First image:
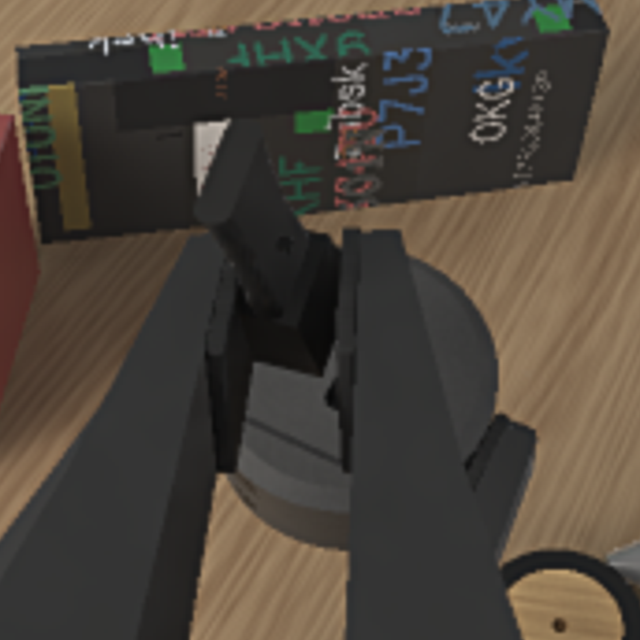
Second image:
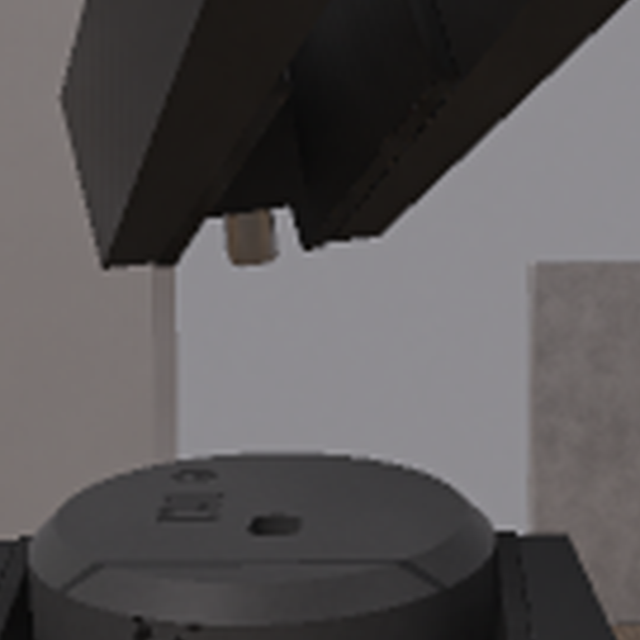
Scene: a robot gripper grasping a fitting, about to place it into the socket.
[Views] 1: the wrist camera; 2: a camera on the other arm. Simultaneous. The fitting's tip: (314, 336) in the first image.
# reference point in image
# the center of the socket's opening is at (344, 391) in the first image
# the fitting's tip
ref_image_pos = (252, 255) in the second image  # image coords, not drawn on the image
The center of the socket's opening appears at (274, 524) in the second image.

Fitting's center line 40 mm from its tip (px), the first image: (230, 174)
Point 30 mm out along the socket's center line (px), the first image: (333, 283)
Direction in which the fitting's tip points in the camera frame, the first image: [0.16, 0.58, 0.80]
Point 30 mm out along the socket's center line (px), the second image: (262, 163)
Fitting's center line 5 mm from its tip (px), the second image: (244, 194)
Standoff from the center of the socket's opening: 23.4 mm
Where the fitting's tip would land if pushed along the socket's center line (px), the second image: (263, 542)
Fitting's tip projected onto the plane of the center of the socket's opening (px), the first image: (325, 416)
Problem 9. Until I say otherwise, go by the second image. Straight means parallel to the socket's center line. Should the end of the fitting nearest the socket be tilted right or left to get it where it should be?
left
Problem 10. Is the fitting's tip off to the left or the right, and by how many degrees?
The right, 5.3°
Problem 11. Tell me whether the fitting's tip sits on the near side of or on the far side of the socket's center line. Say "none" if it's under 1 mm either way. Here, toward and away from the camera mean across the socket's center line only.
Near side
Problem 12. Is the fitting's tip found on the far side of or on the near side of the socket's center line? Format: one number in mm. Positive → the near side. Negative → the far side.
4.2
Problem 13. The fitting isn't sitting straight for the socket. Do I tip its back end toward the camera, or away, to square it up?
Away
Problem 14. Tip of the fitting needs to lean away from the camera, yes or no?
No
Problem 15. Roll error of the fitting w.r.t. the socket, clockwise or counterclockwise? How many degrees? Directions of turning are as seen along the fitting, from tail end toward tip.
Counterclockwise, 9.2 deg
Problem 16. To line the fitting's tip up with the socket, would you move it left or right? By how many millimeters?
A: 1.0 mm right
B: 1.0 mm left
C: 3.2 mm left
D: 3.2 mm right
A
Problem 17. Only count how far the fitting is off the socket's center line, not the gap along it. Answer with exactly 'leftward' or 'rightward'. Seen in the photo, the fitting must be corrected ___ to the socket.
rightward
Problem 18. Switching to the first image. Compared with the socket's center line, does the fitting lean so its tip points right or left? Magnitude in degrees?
Right, 8.0 deg
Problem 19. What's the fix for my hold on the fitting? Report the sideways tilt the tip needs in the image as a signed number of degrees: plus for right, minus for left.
-8.0°
